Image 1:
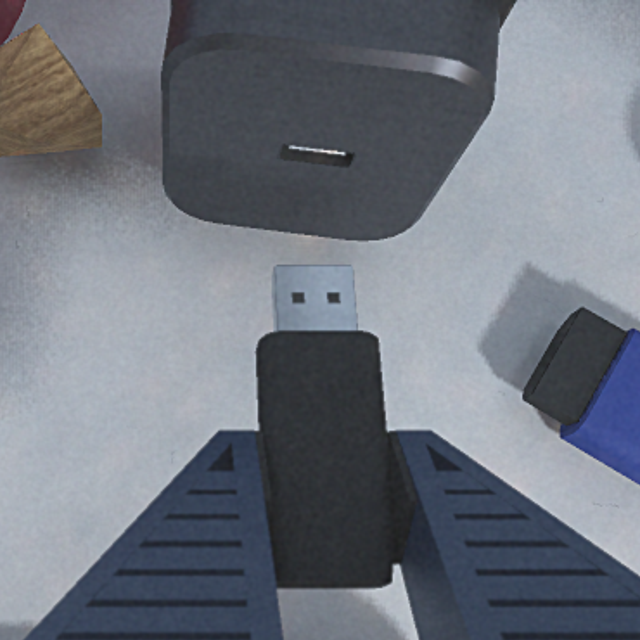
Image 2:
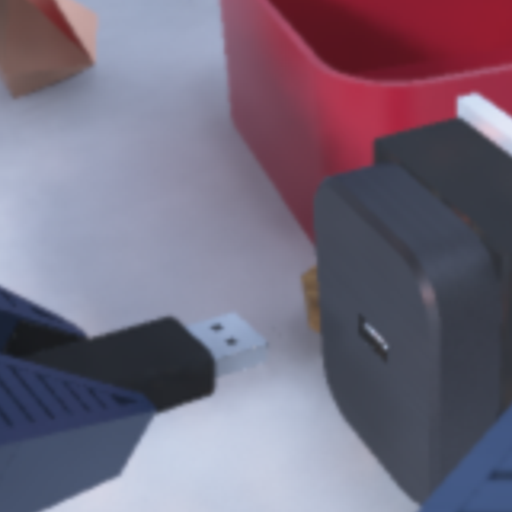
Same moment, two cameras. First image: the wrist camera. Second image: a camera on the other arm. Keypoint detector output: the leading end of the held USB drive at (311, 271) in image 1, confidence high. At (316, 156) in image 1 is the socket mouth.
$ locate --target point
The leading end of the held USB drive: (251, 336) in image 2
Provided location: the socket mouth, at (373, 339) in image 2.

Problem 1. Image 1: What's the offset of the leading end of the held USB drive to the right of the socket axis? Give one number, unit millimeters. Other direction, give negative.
1.3
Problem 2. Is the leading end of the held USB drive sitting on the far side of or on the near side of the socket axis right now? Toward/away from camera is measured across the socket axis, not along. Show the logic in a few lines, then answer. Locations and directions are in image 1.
Image 1: leading end at (311, 271), socket at (316, 156)
Image 2: leading end at (251, 336), socket at (373, 339)
Let g be the gap along the axis, d the offset away from image 1's camera, and s the offset to the right in image 1
s ≈ 1.3 mm
In image 1 it looks 17.0 mm out along the axis: 0.87 g + 0.49 d = 17.0
In image 2 it looks -8.0 mm across the axis (down is positive): 0.83 d + 0.55 s = -8.0
Solving: g = 25.5 mm, d = -10.5 mm
Final answer: near side
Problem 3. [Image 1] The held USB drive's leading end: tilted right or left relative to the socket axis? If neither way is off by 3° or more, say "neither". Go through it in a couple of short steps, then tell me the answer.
Leading end at (311, 271)
30 mm back along its center line: (323, 458)
If it were straight, that would be at (290, 462)
The difference has a component of 32.0 px right
At about 7.0 px/mm, that's 32.0 / 7.0 = 4.6 mm
Its back end leans asin(4.6 / 30) = 9° that way, so its leading end points left
Final answer: left
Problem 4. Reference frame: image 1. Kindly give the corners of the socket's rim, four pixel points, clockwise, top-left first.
(282, 144), (354, 153), (349, 167), (278, 158)
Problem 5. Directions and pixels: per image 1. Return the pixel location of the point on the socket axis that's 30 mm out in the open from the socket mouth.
(297, 321)
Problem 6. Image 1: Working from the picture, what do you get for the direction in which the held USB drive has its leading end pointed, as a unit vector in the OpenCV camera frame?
[0.00, -0.94, 0.33]
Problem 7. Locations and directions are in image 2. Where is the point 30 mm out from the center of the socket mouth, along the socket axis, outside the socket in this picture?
(231, 388)
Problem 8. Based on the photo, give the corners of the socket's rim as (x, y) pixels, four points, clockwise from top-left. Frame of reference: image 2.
(358, 314), (387, 346), (388, 365), (359, 333)
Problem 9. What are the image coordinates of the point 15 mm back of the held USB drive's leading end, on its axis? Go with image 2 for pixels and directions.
(177, 359)
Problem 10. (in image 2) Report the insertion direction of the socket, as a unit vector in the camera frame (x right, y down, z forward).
[0.83, -0.27, 0.48]
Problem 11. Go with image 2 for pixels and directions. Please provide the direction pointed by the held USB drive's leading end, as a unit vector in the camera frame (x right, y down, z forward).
[0.74, -0.23, 0.63]
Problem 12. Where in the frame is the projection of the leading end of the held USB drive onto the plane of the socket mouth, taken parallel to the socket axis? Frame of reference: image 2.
(372, 297)
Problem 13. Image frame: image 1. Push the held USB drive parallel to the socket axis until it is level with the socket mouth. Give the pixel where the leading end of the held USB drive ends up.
(327, 123)
